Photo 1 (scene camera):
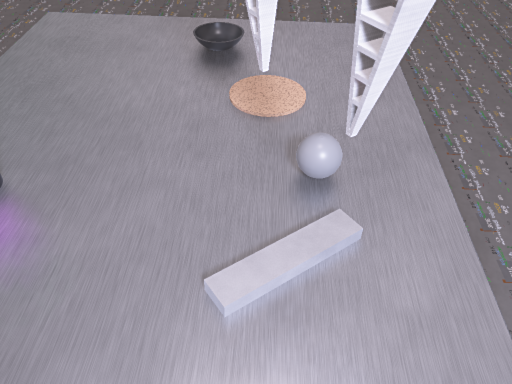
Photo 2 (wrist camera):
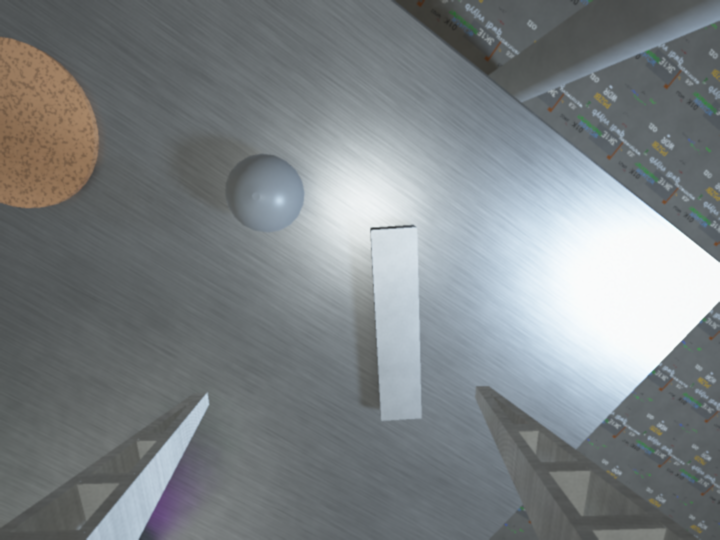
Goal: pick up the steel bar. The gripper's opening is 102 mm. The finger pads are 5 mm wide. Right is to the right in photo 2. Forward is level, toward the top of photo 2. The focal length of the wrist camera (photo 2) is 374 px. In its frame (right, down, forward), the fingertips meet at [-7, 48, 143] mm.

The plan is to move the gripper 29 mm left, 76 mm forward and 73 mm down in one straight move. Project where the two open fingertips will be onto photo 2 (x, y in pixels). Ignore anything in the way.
[189, 186] and [387, 182]

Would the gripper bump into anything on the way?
No

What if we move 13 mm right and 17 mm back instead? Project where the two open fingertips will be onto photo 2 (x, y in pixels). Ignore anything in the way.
[245, 436] and [504, 429]

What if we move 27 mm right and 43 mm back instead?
[286, 490] and [533, 484]

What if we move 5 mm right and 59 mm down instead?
[260, 333] and [451, 329]

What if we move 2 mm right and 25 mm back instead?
[219, 454] and [475, 448]

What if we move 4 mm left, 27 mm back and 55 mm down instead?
[243, 383] and [431, 379]

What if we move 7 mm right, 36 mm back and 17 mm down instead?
[245, 445] and [471, 440]

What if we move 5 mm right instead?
[222, 398] and [489, 391]

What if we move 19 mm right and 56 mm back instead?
[268, 516] and [510, 510]
